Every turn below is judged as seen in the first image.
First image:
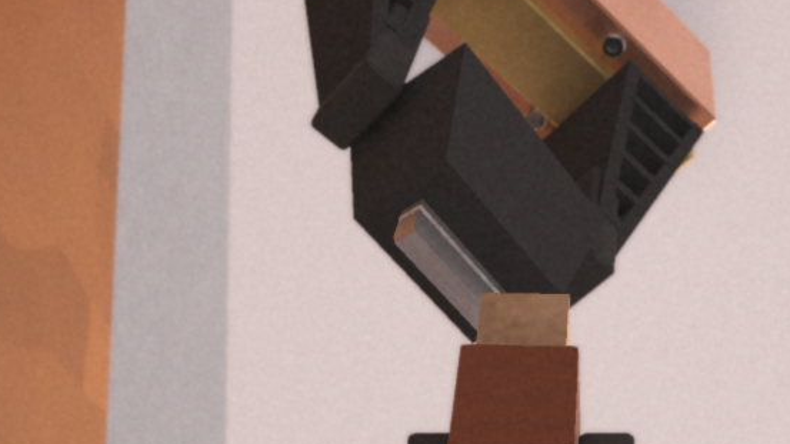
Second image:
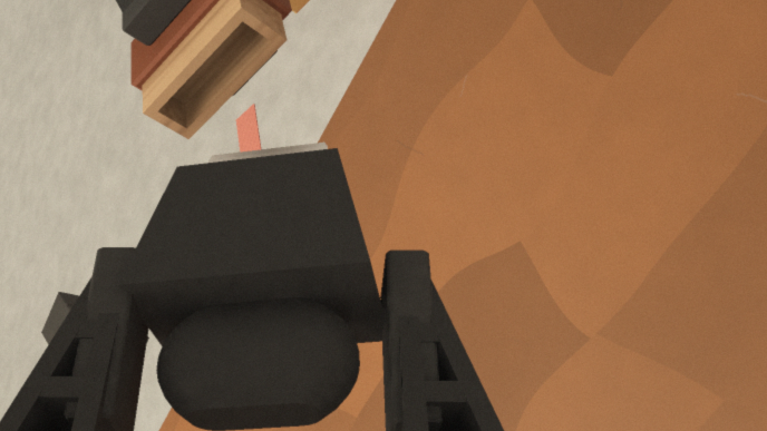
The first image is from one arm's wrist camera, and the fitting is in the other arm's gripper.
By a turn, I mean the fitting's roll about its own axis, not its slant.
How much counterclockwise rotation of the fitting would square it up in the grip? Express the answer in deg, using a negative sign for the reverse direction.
+11
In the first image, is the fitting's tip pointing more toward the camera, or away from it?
Toward
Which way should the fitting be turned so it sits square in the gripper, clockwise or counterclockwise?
Counterclockwise
